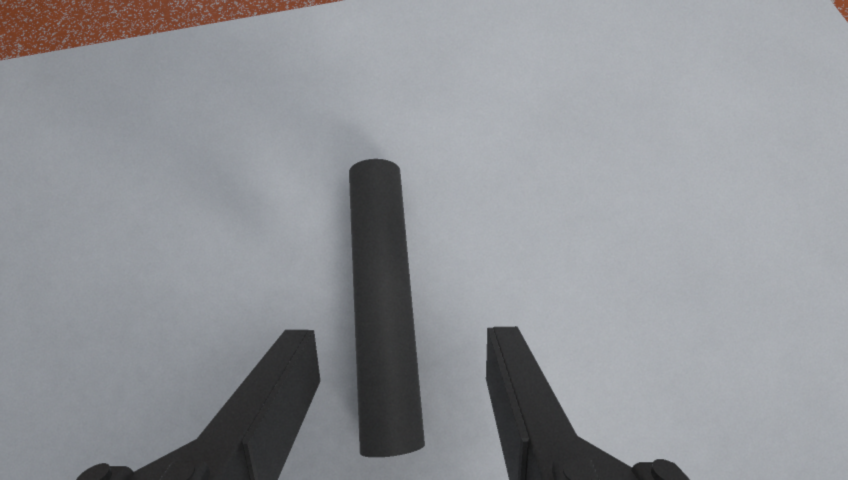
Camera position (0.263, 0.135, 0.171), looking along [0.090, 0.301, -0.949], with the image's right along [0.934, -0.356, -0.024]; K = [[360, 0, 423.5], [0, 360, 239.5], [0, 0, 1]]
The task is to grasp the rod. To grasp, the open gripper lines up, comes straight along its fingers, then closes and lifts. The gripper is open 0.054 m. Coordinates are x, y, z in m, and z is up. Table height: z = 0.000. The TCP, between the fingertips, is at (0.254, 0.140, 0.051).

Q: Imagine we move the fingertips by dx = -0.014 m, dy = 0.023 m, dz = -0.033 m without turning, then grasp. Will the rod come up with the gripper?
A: Yes
